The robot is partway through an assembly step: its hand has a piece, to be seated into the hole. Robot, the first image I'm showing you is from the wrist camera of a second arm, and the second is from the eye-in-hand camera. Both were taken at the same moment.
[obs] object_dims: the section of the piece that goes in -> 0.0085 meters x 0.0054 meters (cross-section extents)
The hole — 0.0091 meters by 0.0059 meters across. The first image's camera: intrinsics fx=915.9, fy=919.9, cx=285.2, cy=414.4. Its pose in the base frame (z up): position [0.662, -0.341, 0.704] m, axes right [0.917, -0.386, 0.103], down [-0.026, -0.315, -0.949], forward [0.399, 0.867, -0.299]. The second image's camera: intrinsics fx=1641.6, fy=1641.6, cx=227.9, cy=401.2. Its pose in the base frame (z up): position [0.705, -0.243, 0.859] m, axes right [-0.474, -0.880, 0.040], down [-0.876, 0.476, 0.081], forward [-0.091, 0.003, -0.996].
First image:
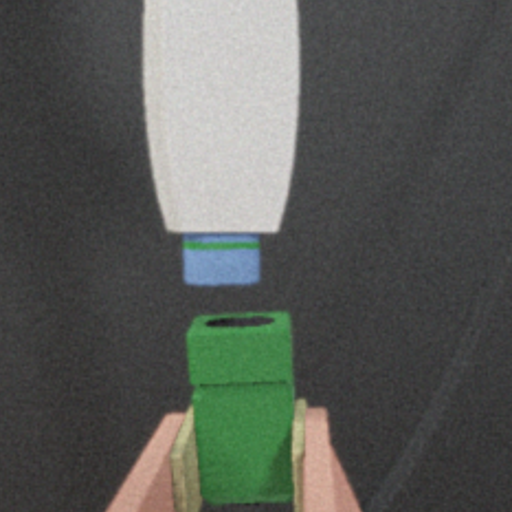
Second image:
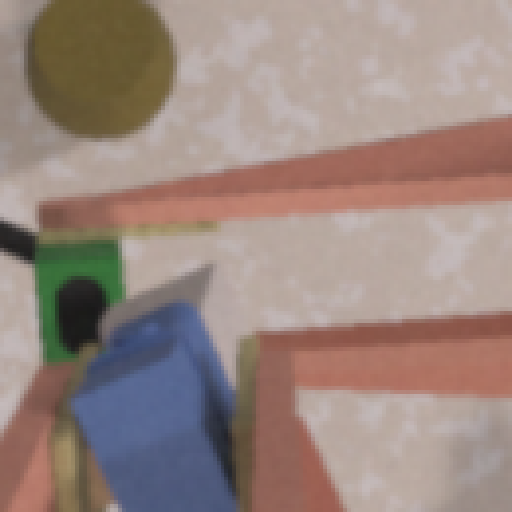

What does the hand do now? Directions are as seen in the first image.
Tilt the piece's tail end 3° left and 6° toward the camera, pivoting on its tip. Turn it 20° clockwise, as seen from its tail end. Move the piece 2 mm right and 13 mm away from the camera. Then slide it straight in.
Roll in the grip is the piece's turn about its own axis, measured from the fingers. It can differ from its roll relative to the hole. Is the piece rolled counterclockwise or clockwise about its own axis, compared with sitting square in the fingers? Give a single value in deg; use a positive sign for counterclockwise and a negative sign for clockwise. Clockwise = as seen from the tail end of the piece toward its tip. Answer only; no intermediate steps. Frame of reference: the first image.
20
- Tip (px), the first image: [222, 282]
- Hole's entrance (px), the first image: [239, 321]
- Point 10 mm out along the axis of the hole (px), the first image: [234, 243]
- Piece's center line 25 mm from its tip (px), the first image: [218, 45]
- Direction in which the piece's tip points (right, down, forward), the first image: [0.00, 0.98, 0.22]
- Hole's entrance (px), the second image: [82, 316]
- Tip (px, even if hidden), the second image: [203, 325]
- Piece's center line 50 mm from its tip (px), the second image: [172, 421]
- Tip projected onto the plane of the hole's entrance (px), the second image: [198, 312]
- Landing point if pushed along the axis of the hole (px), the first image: [227, 347]
